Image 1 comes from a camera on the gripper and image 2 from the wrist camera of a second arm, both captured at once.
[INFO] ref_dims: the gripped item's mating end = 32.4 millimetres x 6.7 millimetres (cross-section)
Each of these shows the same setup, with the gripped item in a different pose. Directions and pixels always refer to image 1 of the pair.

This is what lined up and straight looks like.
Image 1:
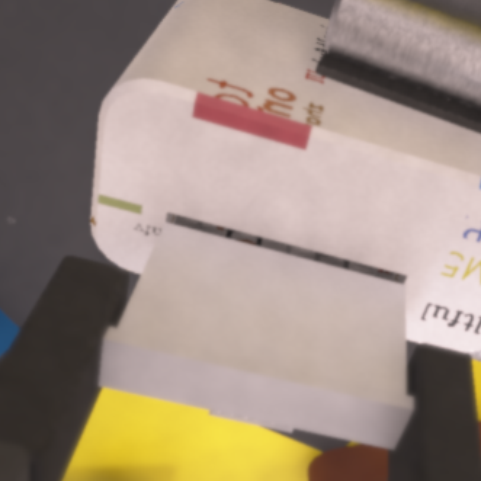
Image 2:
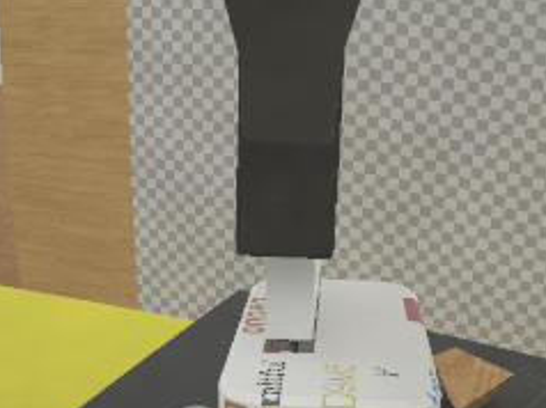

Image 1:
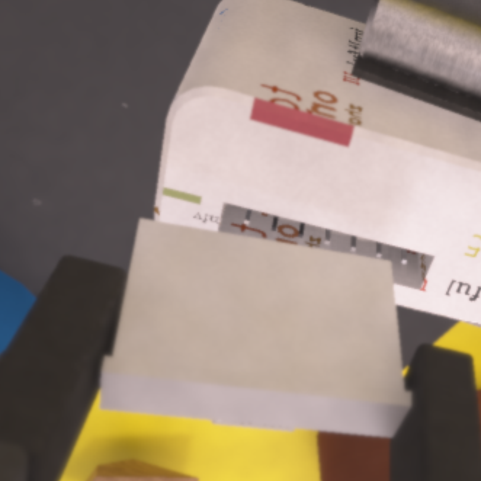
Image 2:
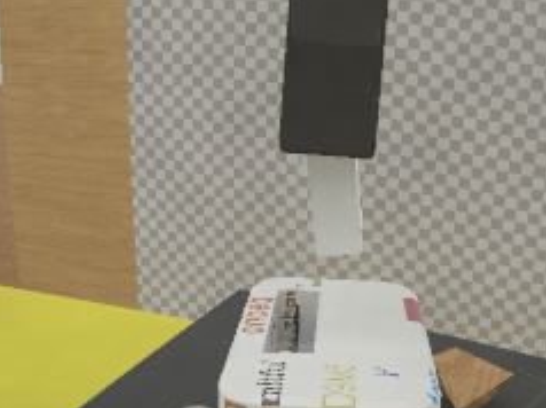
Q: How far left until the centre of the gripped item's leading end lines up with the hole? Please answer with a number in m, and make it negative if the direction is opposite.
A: -0.008
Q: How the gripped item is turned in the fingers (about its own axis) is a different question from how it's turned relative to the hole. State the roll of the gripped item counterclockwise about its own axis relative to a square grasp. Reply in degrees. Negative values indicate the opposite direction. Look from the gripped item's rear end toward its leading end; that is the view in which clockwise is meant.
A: -0.7
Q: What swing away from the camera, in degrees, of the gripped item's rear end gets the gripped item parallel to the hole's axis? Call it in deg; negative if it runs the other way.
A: -8.3
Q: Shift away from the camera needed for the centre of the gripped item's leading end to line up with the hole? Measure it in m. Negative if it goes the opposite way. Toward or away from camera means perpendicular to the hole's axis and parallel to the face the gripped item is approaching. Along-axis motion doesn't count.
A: 0.007
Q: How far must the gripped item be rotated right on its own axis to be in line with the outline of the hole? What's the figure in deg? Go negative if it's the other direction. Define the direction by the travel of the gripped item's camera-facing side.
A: 0.0
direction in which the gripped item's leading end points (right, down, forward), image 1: [-0.08, -0.77, 0.63]
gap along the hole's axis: 0.014 m
